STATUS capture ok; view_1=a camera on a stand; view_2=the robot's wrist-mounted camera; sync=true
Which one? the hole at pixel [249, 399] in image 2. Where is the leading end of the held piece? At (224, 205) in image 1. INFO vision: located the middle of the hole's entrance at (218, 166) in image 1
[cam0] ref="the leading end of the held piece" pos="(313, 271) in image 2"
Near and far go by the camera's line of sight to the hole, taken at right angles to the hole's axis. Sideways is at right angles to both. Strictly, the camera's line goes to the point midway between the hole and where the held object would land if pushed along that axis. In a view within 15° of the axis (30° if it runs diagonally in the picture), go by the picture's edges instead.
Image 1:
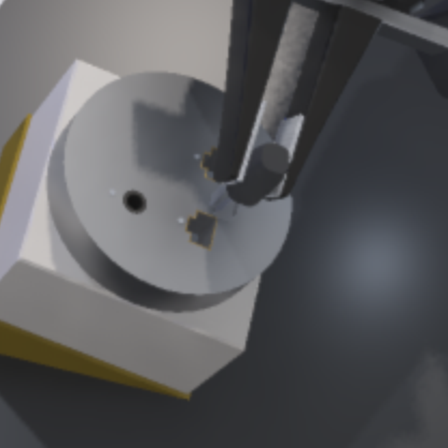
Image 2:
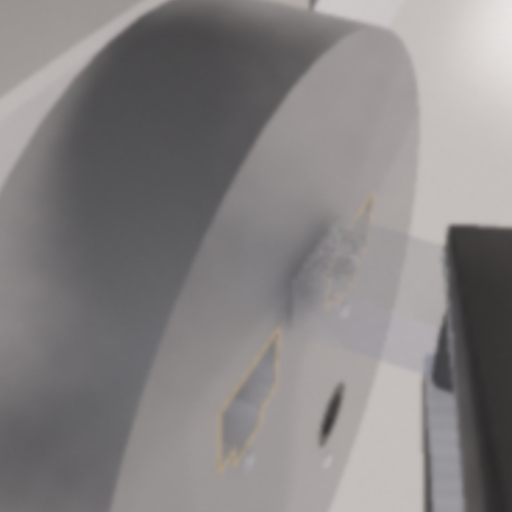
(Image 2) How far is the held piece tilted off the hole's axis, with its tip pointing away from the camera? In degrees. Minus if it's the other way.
0.6

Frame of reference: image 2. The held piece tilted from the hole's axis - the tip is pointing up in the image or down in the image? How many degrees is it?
0.1 degrees up

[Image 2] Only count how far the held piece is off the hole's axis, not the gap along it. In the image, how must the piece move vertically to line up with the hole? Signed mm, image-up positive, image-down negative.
-13.8 mm

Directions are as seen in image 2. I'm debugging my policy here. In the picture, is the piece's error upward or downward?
Upward

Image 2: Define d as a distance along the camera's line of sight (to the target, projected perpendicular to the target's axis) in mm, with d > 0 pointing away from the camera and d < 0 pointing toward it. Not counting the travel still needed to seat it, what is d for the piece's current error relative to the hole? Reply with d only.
7.0

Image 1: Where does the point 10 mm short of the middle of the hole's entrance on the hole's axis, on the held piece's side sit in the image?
(230, 154)

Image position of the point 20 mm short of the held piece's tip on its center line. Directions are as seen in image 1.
(249, 182)

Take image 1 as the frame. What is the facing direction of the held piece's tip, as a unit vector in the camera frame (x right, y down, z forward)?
[-0.29, 0.41, 0.87]

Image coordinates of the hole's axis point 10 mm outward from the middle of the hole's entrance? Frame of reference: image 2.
(347, 433)

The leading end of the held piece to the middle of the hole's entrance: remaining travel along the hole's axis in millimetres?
0.2 mm

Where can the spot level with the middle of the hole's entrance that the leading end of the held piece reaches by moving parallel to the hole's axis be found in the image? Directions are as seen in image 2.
(311, 270)

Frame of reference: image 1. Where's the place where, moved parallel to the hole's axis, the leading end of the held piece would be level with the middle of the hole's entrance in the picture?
(224, 205)

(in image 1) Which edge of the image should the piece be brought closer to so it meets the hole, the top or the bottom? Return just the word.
top
